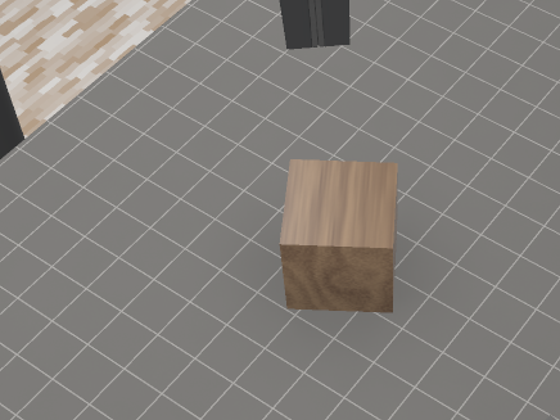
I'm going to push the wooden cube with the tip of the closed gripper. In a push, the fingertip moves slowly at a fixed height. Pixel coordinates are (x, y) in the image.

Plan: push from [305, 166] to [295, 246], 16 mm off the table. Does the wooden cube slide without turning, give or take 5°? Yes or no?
No
